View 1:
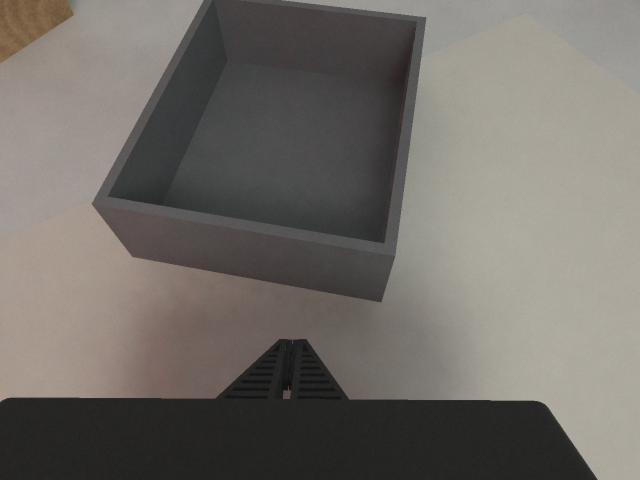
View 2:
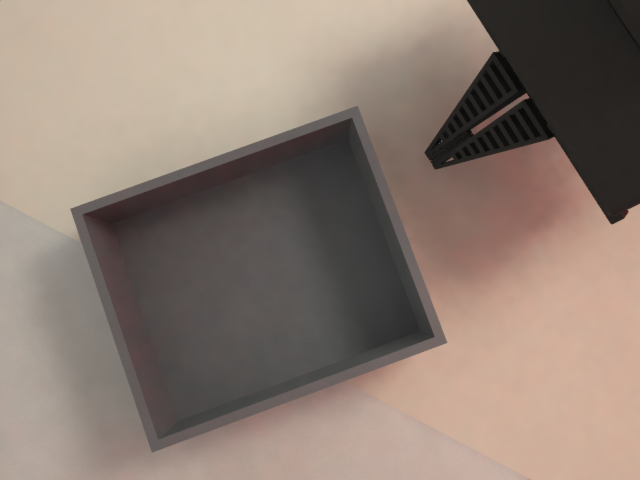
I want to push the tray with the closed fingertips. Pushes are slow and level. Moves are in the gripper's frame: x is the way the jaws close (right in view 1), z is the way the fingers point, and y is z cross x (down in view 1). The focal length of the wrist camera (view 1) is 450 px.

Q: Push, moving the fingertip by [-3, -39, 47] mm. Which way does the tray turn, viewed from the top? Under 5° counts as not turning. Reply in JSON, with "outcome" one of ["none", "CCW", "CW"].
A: {"outcome": "none"}

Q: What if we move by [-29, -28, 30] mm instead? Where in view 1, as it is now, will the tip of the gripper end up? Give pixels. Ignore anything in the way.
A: [220, 237]
